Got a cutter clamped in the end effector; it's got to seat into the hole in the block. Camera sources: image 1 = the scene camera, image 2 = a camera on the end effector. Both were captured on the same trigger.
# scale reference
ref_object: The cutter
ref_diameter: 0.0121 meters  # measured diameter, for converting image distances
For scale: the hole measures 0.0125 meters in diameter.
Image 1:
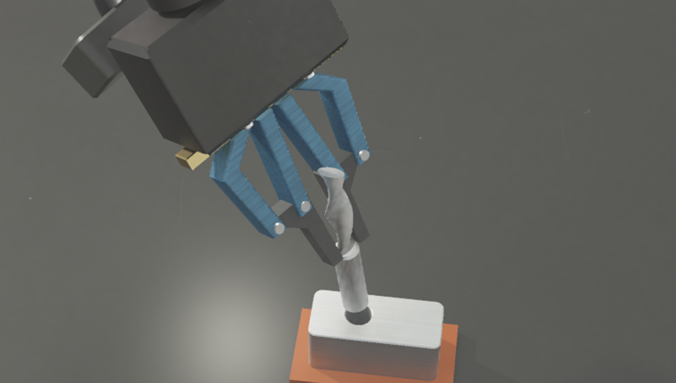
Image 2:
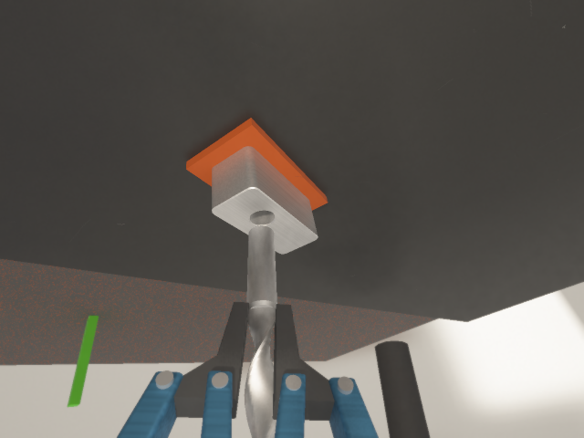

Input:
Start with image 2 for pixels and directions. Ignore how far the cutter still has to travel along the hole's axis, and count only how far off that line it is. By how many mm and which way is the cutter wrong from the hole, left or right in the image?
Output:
1.3 mm left
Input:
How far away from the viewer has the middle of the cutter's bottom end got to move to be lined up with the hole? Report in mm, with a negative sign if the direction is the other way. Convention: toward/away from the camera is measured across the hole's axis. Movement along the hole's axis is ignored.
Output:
0.9
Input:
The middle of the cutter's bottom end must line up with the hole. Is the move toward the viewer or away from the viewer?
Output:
Away
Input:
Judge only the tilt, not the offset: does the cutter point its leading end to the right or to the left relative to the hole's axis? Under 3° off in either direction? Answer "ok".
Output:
Right
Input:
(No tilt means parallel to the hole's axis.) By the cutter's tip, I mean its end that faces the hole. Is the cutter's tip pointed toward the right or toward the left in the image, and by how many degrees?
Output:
Toward the right, 4°
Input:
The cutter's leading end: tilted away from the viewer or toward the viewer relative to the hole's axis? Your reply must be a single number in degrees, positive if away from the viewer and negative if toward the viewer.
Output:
7
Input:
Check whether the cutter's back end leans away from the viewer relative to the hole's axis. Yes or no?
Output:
No
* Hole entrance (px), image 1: x=358, y=313
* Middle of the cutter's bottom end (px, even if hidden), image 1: x=355, y=303
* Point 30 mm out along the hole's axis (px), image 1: x=360, y=273
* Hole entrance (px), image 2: x=262, y=218
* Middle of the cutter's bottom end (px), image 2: x=261, y=232
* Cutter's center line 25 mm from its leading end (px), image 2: x=261, y=277
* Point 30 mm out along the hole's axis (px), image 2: x=268, y=273
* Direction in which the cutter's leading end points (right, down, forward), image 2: [-0.07, -0.75, 0.66]
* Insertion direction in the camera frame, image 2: [-0.15, -0.81, 0.57]
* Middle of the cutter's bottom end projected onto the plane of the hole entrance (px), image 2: x=259, y=218
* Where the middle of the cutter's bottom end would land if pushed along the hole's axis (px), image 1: x=355, y=314
